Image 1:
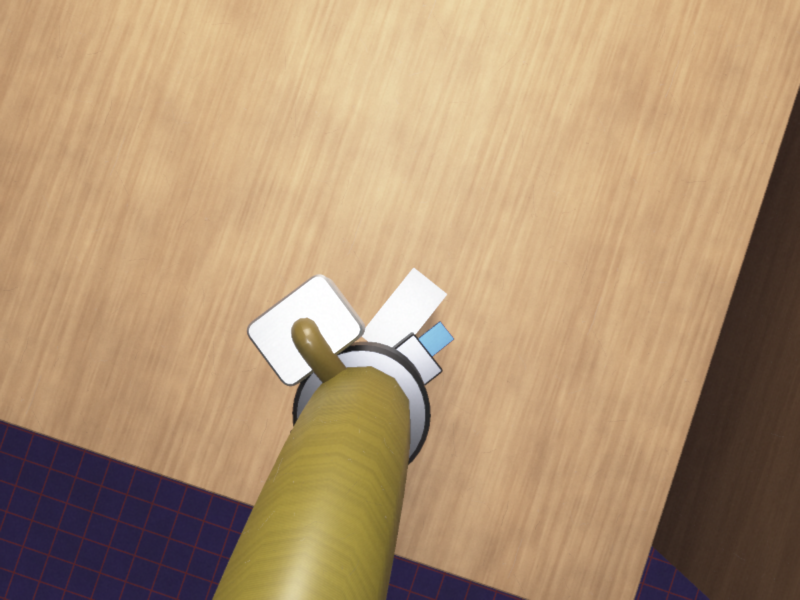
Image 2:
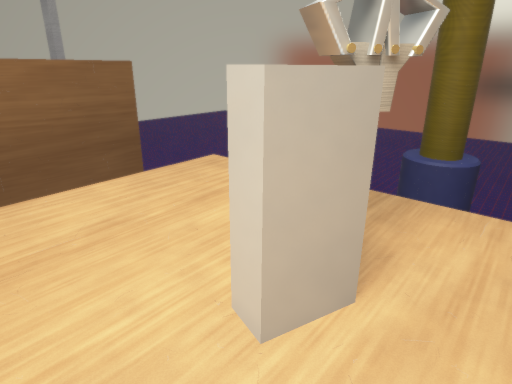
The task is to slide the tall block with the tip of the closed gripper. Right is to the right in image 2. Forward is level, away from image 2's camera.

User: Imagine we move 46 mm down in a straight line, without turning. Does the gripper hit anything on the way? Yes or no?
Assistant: Yes
